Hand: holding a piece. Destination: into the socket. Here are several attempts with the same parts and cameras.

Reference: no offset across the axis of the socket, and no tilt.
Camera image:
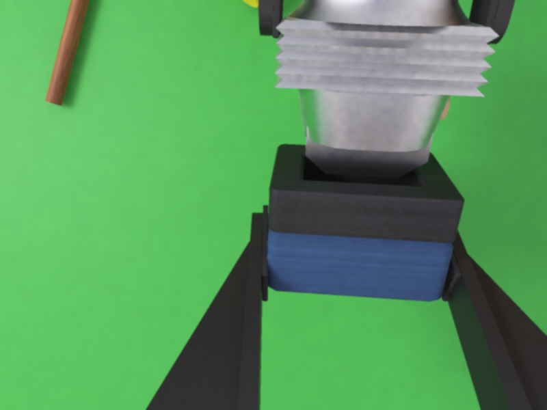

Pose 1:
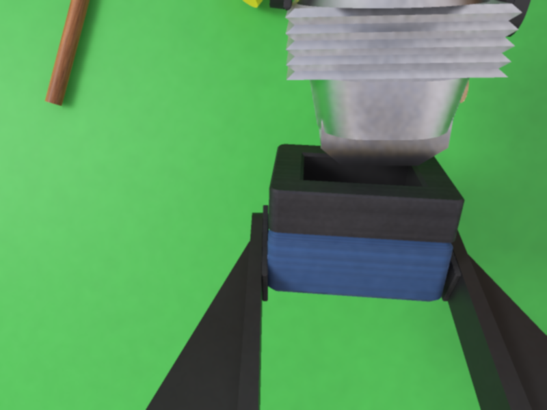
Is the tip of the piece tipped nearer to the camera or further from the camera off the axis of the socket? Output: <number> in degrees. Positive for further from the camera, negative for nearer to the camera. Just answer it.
2

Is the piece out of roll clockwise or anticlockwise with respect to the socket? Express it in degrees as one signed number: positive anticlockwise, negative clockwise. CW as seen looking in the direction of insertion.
1

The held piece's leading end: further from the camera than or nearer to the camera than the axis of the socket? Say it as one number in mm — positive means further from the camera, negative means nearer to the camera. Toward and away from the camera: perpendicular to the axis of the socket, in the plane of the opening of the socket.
-1.3
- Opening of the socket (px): [359, 168]

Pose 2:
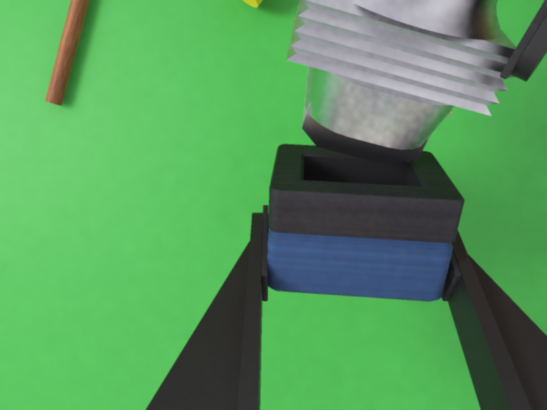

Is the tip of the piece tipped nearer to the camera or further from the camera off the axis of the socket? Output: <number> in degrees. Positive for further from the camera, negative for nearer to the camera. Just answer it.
12

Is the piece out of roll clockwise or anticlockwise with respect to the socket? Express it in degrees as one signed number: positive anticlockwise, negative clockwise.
0

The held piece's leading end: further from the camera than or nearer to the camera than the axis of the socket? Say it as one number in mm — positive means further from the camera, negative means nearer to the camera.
1.2
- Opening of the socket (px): [359, 168]

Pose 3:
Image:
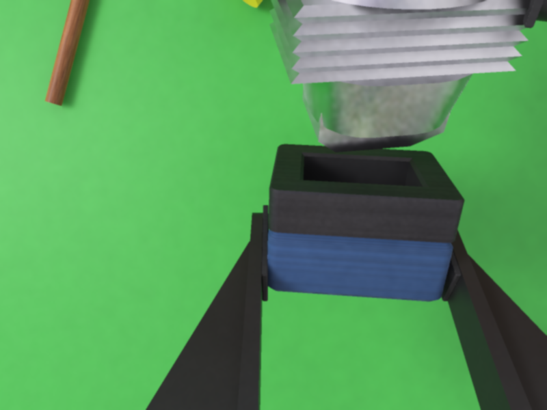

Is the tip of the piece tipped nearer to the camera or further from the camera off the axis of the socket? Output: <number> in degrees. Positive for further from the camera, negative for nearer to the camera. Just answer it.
17

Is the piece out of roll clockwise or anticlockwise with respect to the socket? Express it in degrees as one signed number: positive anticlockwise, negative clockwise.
13

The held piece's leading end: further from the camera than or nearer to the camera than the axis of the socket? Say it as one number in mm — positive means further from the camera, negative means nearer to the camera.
-3.1
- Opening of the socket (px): [359, 168]

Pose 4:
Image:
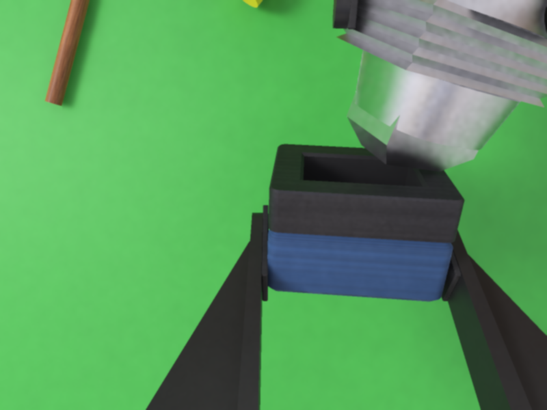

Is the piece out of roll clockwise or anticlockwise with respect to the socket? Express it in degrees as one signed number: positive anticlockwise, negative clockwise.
28
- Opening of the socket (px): [359, 168]
